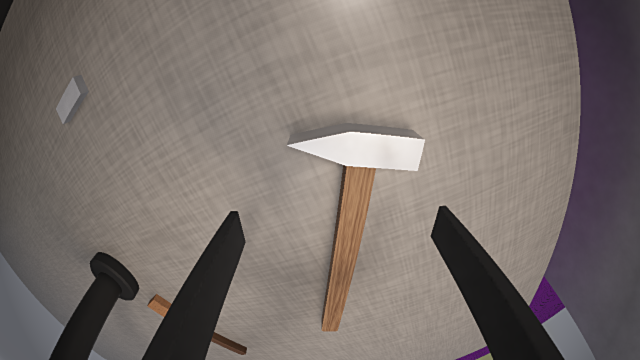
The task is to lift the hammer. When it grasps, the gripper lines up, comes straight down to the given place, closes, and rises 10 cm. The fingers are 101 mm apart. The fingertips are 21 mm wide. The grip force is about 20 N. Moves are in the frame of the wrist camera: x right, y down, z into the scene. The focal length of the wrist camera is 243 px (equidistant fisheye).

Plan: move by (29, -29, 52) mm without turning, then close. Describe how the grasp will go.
It's held firmly, and lifts cleanly.

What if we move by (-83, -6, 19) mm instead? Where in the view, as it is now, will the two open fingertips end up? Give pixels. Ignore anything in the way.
(143, 206) and (281, 208)

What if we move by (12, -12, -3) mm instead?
(261, 206) and (456, 200)

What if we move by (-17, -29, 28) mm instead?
(230, 172) and (391, 169)
